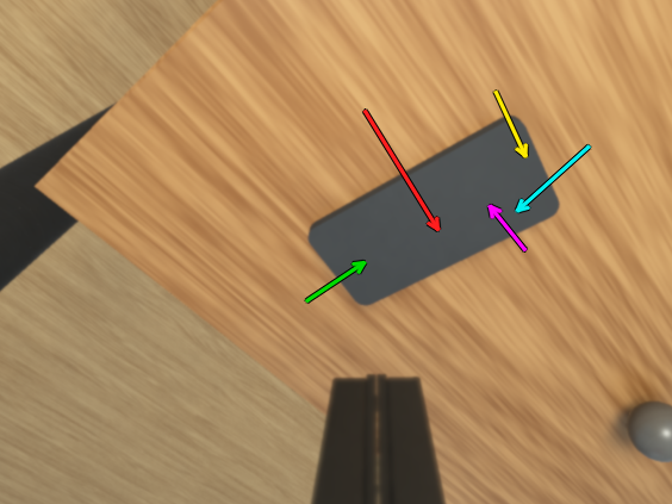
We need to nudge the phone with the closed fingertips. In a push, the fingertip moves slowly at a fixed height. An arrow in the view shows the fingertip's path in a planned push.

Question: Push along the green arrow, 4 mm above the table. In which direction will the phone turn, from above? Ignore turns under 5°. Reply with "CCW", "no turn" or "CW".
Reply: no turn
